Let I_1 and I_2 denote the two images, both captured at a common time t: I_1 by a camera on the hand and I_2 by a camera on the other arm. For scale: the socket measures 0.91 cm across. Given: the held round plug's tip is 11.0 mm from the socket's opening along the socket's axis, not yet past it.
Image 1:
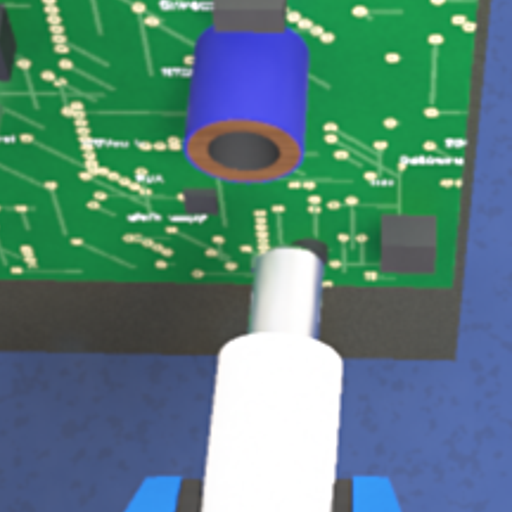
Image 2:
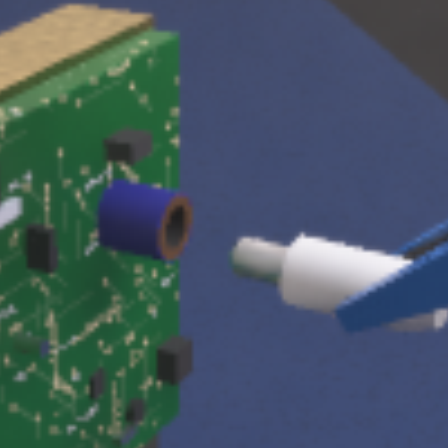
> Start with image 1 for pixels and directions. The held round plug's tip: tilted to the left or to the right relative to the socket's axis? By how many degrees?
right, 2 degrees
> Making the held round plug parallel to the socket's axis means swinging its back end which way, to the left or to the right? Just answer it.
right
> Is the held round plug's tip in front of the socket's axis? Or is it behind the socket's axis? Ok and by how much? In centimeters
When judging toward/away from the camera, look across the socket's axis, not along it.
behind, 0.59 cm
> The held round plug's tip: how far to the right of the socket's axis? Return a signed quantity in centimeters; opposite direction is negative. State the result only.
0.66
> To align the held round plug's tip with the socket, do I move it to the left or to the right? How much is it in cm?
left, 0.66 cm
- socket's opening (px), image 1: [243, 151]
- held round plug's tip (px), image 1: [290, 256]
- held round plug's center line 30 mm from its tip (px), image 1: [268, 493]
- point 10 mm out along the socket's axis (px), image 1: [238, 221]
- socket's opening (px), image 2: [175, 227]
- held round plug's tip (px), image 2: [236, 255]
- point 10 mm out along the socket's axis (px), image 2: [218, 236]
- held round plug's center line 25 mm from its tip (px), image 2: [345, 281]
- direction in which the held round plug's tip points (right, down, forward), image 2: [-0.88, -0.23, 0.41]
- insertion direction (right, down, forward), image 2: [-0.90, -0.22, 0.39]
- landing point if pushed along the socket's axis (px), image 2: [190, 245]
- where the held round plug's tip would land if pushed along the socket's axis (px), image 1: [294, 179]
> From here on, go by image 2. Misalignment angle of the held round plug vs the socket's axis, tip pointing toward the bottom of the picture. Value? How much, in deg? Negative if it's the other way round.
-1
